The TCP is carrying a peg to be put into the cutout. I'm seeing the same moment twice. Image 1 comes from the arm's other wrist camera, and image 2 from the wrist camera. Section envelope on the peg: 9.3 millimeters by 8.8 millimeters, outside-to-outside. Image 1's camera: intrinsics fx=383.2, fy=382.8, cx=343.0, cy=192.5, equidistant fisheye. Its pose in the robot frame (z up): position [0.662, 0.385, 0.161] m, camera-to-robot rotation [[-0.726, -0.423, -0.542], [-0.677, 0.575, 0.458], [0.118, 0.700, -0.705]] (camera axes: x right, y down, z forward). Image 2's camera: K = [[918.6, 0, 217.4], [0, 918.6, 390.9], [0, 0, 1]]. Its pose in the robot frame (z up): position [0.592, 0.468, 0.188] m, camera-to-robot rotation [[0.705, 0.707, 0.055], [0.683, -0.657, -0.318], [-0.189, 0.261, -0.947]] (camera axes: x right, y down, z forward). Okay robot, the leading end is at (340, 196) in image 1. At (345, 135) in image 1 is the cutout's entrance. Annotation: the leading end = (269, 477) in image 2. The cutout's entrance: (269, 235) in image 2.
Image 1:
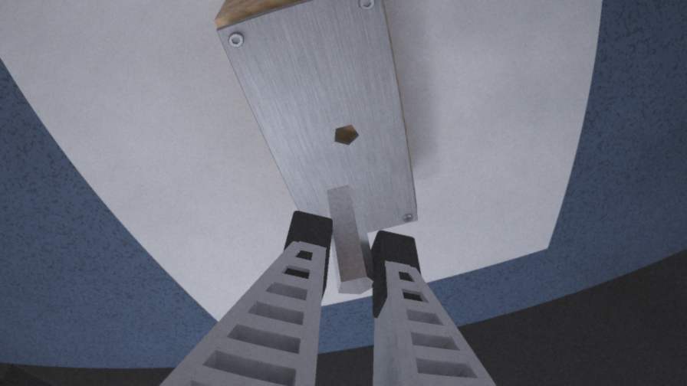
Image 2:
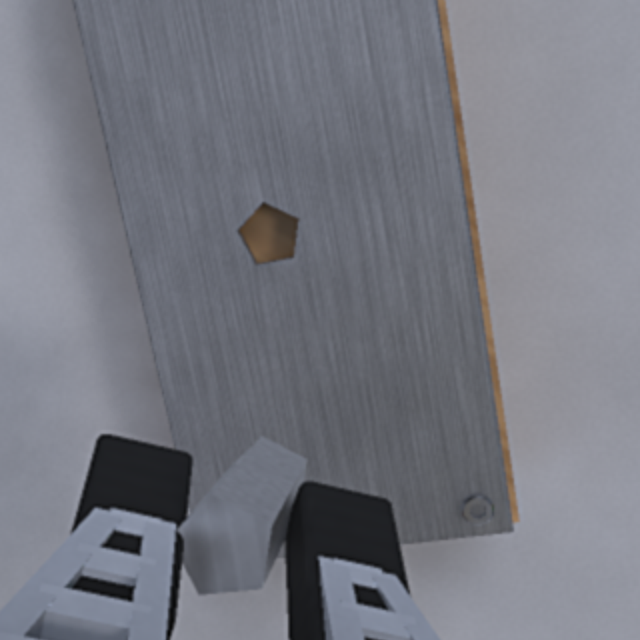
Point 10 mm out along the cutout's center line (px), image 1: (349, 150)
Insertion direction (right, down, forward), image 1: [-0.12, -0.70, 0.70]
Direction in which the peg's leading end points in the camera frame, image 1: [-0.14, -0.77, 0.62]
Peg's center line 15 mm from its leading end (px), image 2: (245, 513)
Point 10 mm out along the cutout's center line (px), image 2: (261, 241)
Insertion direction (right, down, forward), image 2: [0.19, -0.26, 0.95]
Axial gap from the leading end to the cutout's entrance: 55.9 mm
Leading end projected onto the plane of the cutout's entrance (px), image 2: (313, 363)
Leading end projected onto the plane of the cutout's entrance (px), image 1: (324, 90)
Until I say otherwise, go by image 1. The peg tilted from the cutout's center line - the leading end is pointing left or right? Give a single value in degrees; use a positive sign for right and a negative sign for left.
-1
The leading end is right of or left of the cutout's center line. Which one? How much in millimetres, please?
5.2 mm left
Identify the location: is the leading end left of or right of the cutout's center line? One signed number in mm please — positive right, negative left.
-5.2
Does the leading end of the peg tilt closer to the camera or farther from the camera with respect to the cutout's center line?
Closer
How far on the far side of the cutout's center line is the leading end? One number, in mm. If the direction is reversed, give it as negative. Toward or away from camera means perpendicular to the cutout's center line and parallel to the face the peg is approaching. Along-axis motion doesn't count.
-22.5
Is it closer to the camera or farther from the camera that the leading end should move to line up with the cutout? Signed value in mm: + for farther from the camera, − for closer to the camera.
22.5
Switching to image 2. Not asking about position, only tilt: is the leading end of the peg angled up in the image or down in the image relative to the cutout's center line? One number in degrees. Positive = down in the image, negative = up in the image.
7
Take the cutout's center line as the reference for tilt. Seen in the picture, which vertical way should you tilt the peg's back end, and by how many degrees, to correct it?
Down, 7°
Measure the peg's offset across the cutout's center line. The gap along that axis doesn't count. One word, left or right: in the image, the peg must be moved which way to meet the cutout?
left
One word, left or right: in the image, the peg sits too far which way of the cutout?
right
